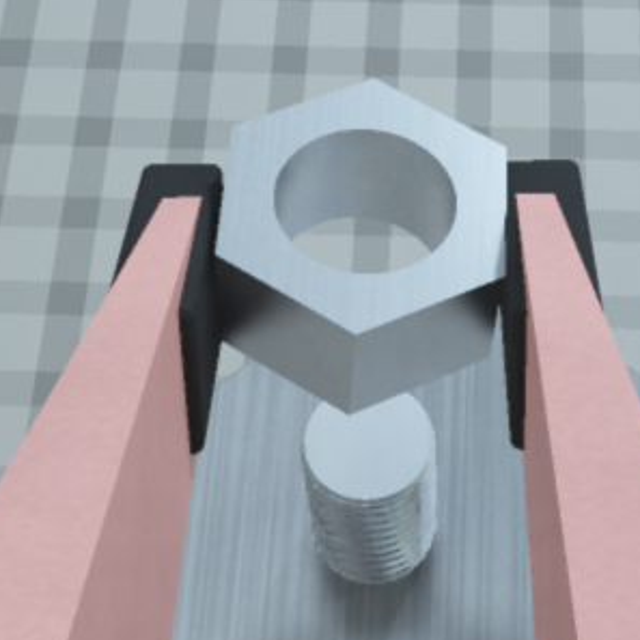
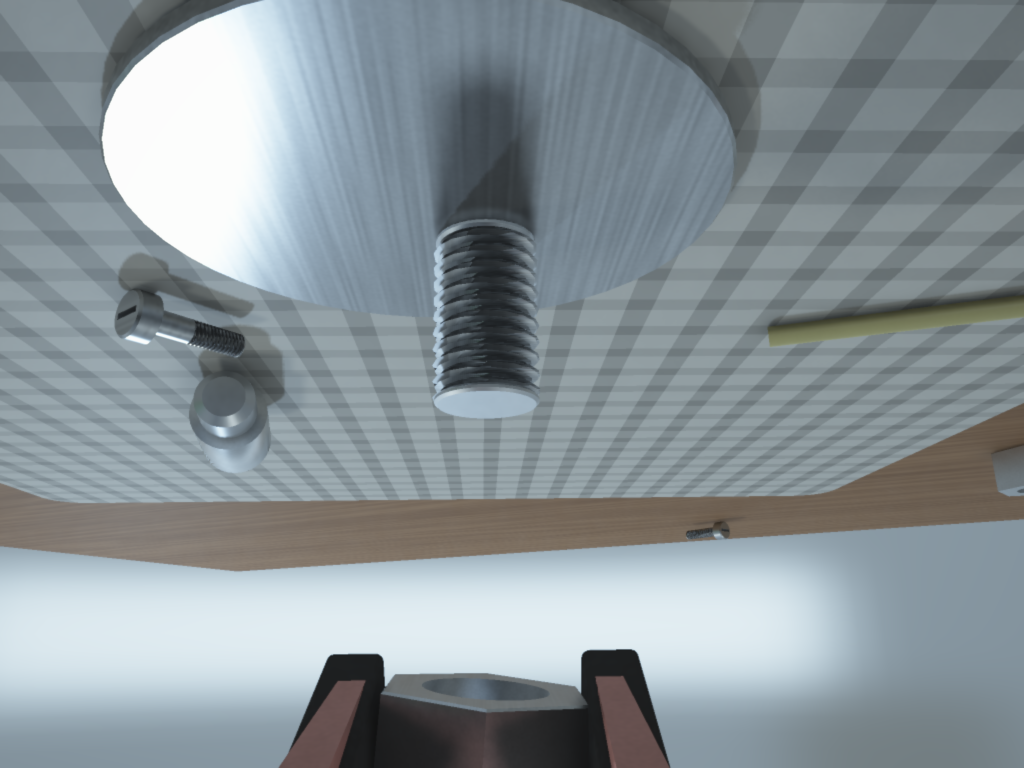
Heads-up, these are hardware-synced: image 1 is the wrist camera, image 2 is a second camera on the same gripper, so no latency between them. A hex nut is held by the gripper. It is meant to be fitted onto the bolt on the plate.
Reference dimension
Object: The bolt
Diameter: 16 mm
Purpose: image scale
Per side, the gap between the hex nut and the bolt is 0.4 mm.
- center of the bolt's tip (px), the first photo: (367, 440)
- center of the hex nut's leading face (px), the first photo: (357, 285)
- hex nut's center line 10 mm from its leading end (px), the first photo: (363, 223)
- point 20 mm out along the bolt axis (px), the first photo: (361, 361)
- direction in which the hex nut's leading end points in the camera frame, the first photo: [-0.10, 0.62, 0.78]
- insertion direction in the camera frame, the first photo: [-0.01, 0.53, 0.85]
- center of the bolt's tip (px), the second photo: (486, 405)
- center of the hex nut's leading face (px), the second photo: (485, 688)
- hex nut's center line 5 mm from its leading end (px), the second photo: (482, 729)
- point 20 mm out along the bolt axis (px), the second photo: (487, 544)
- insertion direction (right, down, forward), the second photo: [-0.02, -0.95, 0.30]
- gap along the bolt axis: 0.0387 m
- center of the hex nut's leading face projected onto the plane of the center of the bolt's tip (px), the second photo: (484, 403)
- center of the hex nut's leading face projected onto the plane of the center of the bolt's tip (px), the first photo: (370, 450)
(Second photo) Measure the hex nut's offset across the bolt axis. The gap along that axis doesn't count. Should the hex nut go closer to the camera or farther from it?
Farther
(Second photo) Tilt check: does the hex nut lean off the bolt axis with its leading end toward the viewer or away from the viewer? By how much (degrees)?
toward, 6°
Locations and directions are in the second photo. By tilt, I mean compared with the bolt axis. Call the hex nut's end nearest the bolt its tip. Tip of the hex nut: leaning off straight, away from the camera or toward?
Toward
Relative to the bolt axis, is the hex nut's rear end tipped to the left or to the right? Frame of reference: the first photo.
right
